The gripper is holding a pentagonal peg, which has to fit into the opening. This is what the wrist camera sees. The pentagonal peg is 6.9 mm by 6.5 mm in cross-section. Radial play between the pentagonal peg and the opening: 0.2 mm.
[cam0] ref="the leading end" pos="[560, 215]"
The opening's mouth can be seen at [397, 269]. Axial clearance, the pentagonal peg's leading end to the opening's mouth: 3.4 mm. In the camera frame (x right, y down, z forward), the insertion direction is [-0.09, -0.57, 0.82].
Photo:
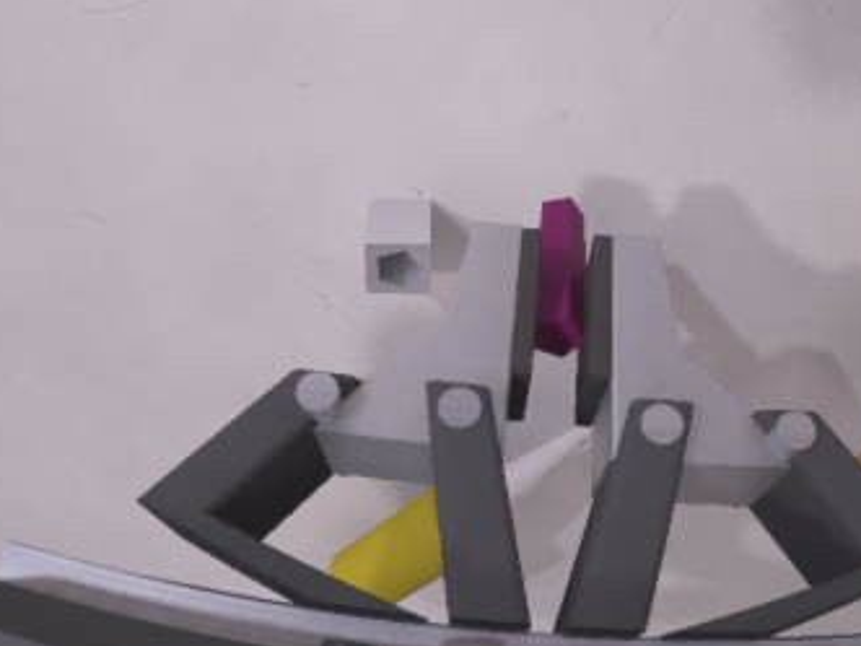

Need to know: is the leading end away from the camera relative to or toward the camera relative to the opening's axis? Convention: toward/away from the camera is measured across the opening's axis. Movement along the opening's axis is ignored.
toward
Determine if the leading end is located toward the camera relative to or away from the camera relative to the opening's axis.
toward
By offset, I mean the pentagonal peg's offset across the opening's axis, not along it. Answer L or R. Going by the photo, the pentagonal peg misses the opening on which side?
R
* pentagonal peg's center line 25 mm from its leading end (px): [556, 333]
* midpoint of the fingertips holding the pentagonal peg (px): [562, 262]
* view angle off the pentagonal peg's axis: 35°
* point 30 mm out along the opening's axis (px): [392, 410]
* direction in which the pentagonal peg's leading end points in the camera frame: [0.06, -0.59, 0.81]
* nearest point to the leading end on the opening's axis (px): [397, 282]
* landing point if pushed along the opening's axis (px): [557, 202]
